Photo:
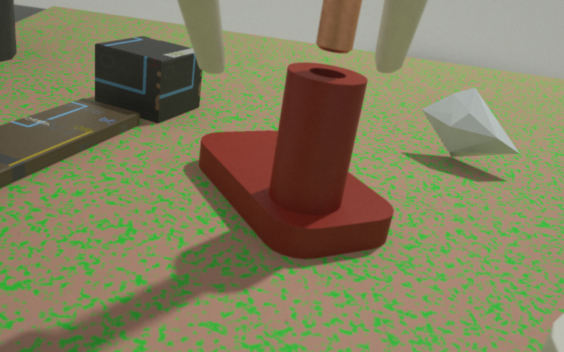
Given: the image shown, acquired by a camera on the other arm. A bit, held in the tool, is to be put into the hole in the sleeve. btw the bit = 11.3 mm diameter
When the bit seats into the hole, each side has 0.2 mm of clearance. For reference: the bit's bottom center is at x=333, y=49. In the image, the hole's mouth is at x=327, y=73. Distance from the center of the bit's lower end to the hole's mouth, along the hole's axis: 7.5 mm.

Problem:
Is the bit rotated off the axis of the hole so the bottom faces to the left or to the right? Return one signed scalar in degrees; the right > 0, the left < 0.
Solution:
0.0
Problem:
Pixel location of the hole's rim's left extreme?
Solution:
x=309, y=69
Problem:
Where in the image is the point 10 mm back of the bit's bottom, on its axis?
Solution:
x=339, y=16
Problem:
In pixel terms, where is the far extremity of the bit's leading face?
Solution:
x=334, y=47
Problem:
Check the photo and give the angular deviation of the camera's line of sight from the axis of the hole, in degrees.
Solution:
77.6
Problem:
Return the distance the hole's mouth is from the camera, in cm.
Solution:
17.9 cm
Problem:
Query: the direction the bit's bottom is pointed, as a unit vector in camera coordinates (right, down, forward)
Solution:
[-0.15, 0.89, 0.43]
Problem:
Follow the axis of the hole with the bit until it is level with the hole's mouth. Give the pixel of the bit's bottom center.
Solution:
x=329, y=73
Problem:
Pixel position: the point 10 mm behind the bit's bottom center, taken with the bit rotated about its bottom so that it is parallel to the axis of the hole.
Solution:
x=339, y=16
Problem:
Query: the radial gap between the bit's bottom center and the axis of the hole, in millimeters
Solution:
0.9
